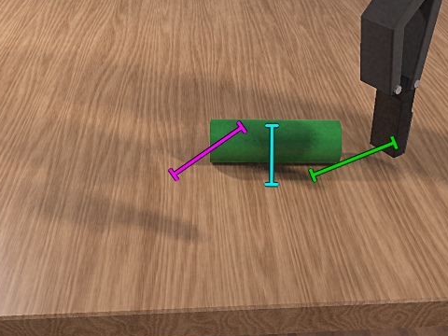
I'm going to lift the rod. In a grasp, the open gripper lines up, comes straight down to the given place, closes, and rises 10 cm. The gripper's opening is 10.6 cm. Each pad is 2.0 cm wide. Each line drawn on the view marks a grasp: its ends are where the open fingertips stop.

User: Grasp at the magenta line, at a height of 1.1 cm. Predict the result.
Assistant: A finger catches its edge, and pushes it aside.
